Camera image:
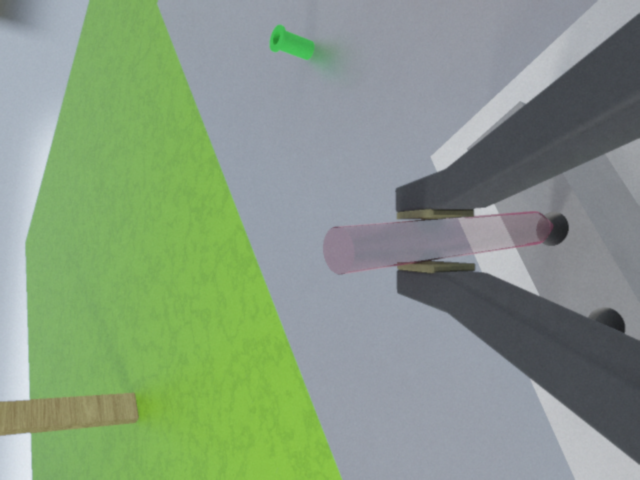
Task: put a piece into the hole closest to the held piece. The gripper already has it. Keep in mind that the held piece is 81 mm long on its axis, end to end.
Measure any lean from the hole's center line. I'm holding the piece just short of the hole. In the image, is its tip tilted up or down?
Up

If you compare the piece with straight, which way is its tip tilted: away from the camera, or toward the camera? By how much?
Away from the camera, 4 degrees

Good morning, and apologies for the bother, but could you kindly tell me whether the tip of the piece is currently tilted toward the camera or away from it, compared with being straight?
Away

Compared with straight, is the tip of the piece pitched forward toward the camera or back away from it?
The tip is pitched back away from the camera.
